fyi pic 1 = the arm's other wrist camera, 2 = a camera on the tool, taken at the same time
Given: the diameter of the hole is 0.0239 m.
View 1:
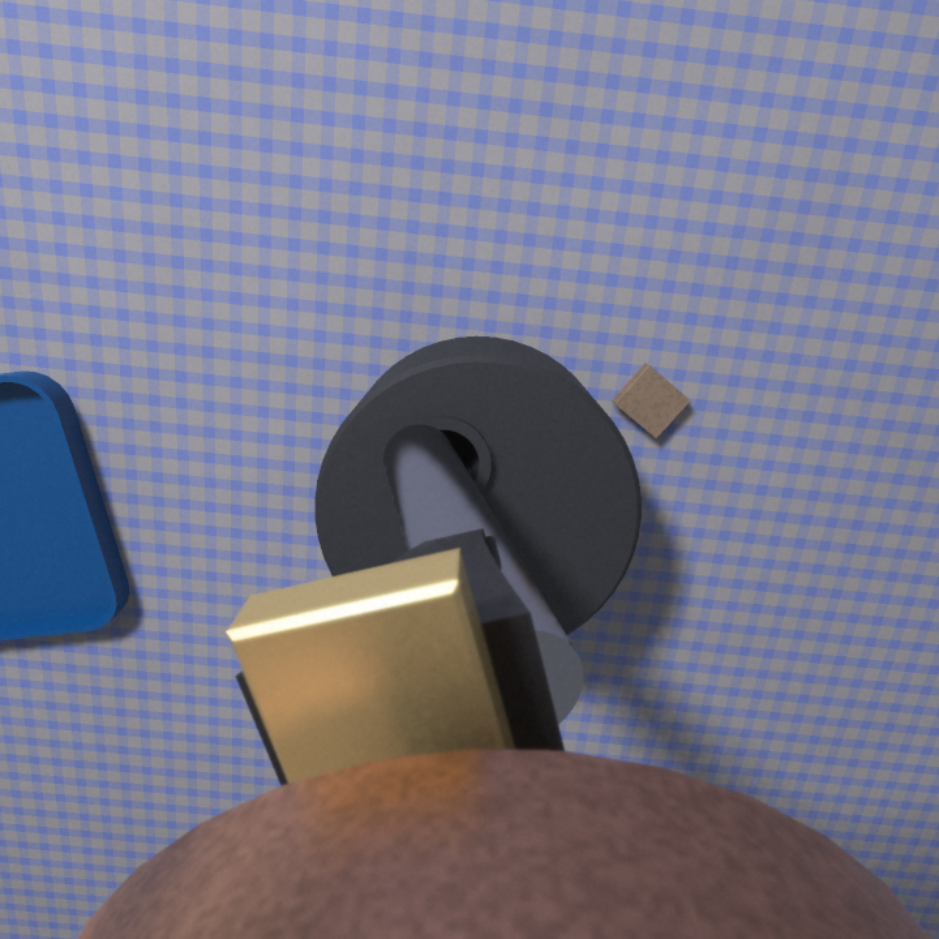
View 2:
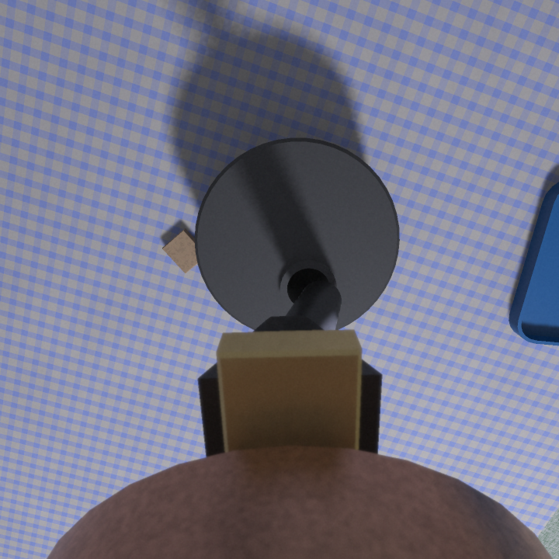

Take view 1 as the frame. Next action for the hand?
Tilt the held shaft's rear end 13.1 degrees to the left, pivoting on its leading end. Shift the held shaft 8.2 mm to the right and 1.8 mm away from the viewer. Then guide it straight in.
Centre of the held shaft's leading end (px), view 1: (418, 458)
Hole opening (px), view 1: (443, 464)
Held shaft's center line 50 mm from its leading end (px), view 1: (446, 524)
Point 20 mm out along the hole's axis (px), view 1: (440, 484)
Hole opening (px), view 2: (308, 288)
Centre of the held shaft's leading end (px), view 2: (320, 300)
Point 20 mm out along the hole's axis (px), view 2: (310, 301)
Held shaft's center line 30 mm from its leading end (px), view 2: (313, 316)
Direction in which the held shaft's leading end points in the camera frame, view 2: [0.22, -0.20, 0.96]
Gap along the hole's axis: 4.6 mm
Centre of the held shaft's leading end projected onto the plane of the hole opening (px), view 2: (320, 297)
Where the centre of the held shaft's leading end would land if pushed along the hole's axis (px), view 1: (419, 454)
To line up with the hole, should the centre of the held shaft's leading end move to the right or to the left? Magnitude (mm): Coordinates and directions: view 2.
Left, 5.3 mm
